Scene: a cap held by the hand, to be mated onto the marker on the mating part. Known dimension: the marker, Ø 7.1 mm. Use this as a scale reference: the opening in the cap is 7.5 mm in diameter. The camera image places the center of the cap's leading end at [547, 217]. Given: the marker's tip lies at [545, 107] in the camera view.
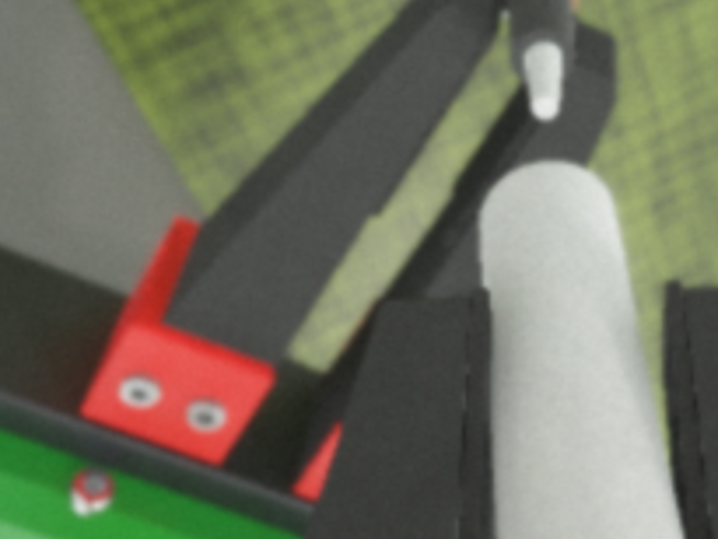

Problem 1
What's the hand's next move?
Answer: Tilt the cap's back end 3° left, pivoting on its leading end. Shift the cap 1.4 mm farther from the camera. Then guide it straight on.

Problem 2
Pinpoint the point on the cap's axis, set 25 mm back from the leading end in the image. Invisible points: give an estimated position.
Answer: [579, 467]

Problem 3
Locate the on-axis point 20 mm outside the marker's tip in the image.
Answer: [553, 242]

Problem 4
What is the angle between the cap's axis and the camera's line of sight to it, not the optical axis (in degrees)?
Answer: 35°

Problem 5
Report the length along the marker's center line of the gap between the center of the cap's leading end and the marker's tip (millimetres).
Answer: 18.8 mm

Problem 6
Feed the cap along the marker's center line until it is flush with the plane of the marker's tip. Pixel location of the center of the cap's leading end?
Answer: [540, 93]
